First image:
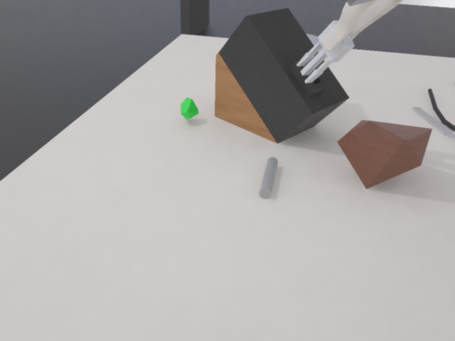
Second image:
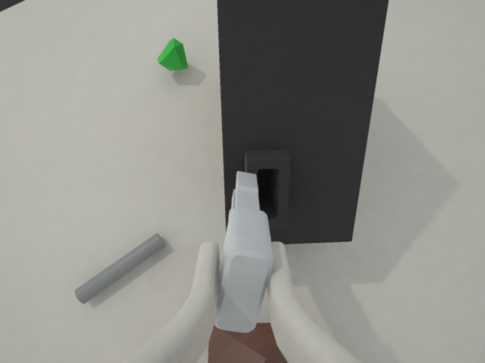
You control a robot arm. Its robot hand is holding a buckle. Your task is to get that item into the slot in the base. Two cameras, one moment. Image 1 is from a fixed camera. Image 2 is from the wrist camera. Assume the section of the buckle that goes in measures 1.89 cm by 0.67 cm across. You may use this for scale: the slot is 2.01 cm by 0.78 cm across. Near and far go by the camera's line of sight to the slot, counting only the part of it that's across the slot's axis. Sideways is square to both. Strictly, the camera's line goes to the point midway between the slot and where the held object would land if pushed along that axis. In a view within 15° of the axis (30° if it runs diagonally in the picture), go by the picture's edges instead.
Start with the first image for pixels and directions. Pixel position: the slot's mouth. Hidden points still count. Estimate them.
(311, 72)

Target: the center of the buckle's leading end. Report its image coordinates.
(304, 73)

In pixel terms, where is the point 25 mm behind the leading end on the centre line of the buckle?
(323, 53)

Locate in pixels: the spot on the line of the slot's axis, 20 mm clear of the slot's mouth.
(327, 57)

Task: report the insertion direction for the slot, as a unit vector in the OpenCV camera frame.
[-0.48, 0.43, 0.77]

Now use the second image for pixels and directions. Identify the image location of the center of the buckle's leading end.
(242, 194)

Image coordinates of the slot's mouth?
(267, 194)

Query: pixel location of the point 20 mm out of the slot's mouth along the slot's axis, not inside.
(276, 224)

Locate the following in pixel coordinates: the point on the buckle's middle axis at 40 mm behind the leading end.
(242, 268)

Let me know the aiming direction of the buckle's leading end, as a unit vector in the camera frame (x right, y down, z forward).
[0.00, -0.41, 0.91]

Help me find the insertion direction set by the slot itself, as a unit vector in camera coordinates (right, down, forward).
[-0.05, -0.41, 0.91]

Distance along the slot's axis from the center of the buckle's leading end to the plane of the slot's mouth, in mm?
1.2 mm

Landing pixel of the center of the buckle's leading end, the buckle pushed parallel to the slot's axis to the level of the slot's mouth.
(242, 193)

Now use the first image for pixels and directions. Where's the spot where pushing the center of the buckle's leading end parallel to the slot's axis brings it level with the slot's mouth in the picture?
(303, 74)

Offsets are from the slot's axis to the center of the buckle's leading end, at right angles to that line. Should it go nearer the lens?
No

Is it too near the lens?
Yes

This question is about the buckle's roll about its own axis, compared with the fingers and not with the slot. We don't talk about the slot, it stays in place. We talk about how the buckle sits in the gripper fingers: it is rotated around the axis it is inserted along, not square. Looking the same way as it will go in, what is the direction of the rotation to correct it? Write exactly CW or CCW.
CCW

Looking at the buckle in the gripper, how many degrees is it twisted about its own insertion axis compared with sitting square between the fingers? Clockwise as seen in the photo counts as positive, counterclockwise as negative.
11°

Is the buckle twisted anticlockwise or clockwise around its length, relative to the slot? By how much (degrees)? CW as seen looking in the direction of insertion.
clockwise, 11°

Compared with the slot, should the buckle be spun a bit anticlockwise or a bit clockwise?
anticlockwise

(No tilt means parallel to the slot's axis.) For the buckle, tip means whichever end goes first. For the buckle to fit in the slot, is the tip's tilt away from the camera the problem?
Yes

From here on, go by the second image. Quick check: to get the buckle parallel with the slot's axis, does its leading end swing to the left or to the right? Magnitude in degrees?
left, 3°
